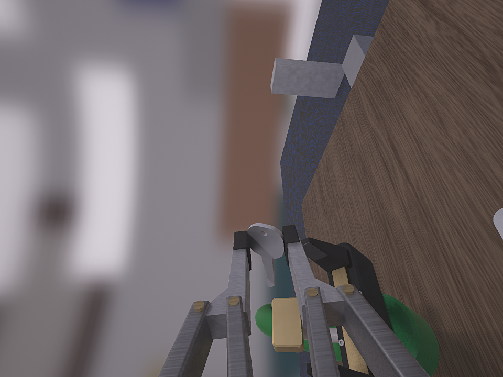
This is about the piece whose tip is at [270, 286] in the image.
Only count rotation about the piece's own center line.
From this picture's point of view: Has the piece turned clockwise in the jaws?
Yes

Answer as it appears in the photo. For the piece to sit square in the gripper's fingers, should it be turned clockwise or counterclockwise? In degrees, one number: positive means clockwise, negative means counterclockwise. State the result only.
-27.0
